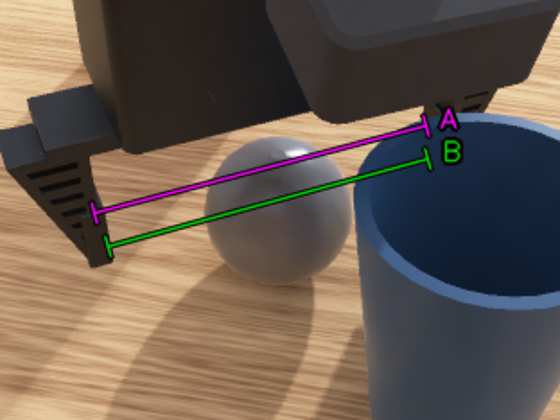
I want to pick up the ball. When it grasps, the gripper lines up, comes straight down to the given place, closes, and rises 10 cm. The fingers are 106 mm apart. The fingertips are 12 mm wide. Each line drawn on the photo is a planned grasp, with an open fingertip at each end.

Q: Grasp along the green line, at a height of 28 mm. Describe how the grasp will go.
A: It's held firmly, and lifts cleanly.
